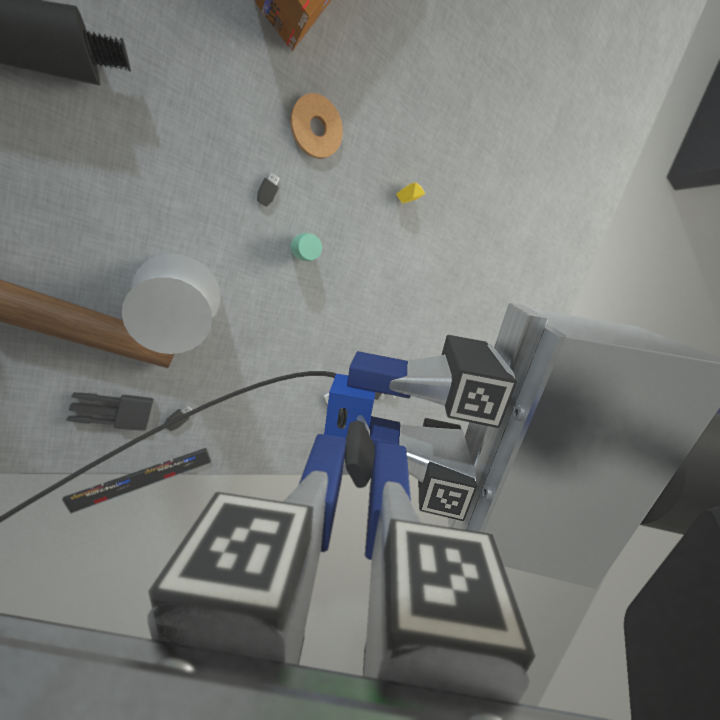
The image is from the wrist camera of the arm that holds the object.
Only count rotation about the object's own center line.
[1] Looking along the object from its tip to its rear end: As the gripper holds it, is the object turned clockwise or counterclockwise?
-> Clockwise
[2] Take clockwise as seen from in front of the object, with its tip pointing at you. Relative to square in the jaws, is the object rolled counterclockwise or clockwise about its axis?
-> Clockwise
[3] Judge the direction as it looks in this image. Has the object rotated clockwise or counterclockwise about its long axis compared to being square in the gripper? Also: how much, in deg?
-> Counterclockwise, 30°
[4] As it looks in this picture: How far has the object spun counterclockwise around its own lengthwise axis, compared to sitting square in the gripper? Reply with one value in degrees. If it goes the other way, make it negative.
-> 30
